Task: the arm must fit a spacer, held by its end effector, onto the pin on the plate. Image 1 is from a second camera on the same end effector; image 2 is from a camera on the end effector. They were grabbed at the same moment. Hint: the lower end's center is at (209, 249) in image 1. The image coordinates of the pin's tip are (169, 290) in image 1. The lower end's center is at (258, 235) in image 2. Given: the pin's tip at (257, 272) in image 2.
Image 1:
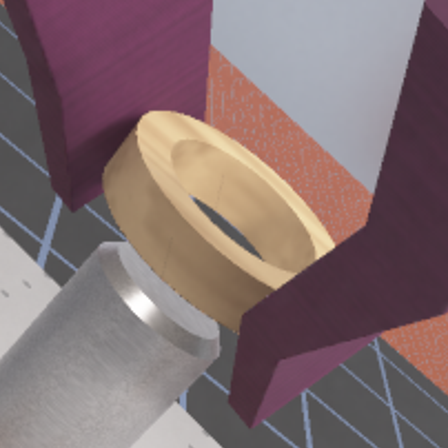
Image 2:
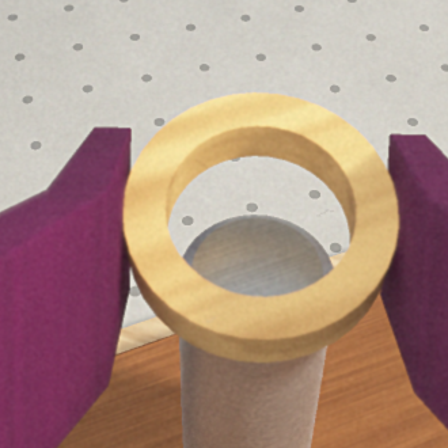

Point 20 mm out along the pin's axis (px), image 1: (267, 183)
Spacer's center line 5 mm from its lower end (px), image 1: (231, 222)
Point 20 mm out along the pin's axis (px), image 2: (262, 185)
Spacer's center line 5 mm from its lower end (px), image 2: (260, 218)
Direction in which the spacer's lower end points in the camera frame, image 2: [-0.02, 0.57, 0.82]
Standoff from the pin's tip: 7.9 mm
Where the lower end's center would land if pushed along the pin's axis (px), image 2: (256, 267)
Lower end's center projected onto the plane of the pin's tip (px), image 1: (171, 290)

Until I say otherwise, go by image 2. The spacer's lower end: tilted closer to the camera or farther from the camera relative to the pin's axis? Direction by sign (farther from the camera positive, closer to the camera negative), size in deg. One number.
8

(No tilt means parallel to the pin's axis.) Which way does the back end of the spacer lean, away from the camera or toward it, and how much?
Toward the camera, 8 degrees.

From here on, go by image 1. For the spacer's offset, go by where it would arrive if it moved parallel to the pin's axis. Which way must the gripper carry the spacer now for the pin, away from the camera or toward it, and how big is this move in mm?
Toward the camera, 0.7 mm.

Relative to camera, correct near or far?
Near
